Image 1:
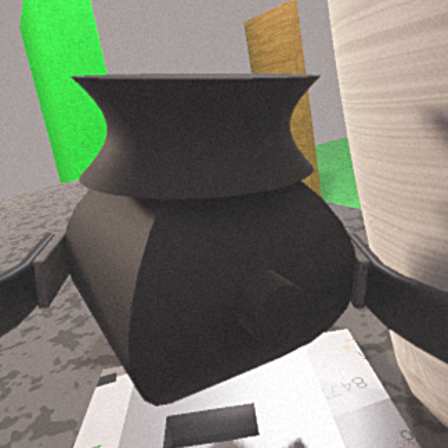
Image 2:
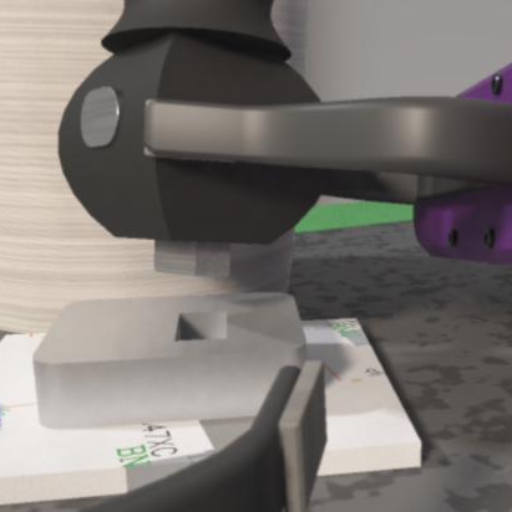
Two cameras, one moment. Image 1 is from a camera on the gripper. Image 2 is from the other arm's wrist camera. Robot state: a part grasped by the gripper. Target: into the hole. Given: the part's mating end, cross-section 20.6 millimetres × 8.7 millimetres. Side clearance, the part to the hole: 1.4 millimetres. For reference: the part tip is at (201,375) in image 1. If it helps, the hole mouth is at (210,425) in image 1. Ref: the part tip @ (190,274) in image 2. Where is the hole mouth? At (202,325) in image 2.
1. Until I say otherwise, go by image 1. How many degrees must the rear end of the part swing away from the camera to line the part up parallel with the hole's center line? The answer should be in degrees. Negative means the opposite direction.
6
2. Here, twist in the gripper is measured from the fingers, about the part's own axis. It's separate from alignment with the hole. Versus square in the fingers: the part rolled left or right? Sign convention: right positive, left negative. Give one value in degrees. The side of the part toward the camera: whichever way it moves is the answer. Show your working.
Across its leading end, its midline runs from (165,390) to (234,363)
Square in the fingers, that would run from (162,375) to (241,375)
So it's rolled about 30° right
Answer: 30
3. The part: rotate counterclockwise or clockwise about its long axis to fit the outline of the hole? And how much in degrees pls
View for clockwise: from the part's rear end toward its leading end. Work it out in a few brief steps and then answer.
Across its leading end, its midline runs from (165,390) to (234,363)
Matched to the hole, that would run from (162,375) to (241,375)
So it's rolled about 30° counterclockwise
Answer: 30° clockwise
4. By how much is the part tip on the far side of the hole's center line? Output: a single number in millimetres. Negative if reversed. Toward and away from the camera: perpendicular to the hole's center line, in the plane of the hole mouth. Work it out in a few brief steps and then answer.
Image 1: leading end at (201,375), hole at (210,425)
Image 2: leading end at (190,274), hole at (202,325)
Let g be the gap along the axis, d the offset away from image 1's camera, and s the offset to the right in image 1
s ≈ 0.4 mm
In image 1 it looks 11.0 mm out along the axis: 0.76 g + 0.64 d = 11.0
In image 2 it looks -1.9 mm across the axis (right is positive): -0.99 d - 0.1 s = -1.9
Solving: g = 12.9 mm, d = 1.9 mm
Answer: 1.9
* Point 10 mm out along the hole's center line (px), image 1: (203,390)
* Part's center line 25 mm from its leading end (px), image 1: (201,284)
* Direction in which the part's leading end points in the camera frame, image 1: [0.00, 0.95, 0.30]
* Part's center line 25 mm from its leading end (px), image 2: (193,168)
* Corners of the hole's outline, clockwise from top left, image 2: (179,313), (226,311), (226,338), (174,341)
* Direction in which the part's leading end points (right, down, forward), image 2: [-0.05, 1.00, 0.06]
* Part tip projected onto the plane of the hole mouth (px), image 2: (193,325)
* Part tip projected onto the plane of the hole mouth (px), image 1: (210,419)
